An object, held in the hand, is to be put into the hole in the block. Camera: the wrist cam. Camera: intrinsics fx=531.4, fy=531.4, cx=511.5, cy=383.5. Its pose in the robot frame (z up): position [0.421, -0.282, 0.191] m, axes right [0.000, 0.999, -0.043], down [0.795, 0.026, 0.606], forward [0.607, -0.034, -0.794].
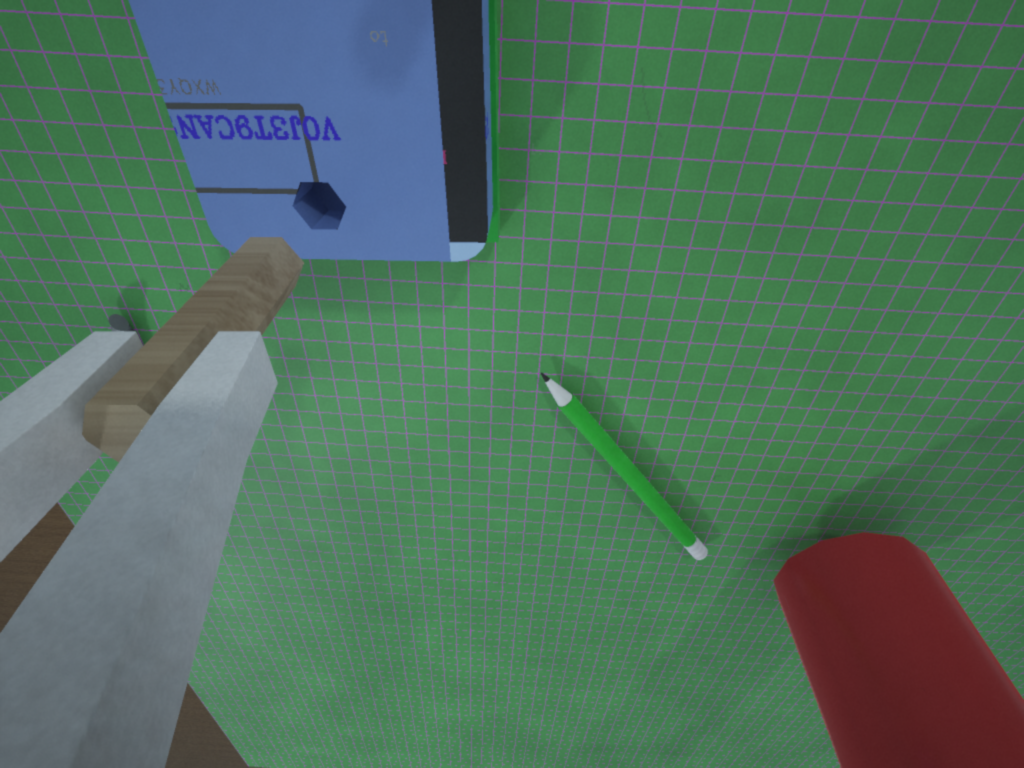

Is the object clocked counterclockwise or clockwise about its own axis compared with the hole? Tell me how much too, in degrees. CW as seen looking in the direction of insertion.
0°

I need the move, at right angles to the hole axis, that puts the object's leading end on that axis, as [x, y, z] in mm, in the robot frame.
[-4.4, 3.3, 0.0]

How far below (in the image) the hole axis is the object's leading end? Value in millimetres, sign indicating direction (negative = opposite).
4.4

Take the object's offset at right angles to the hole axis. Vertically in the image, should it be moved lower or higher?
Higher

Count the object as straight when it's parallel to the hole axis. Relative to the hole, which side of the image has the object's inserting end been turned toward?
Left

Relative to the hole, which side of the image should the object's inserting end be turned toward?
Right
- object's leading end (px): [273, 262]
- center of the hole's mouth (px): [319, 206]
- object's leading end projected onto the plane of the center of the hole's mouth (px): [311, 222]
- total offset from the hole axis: 5.5 mm
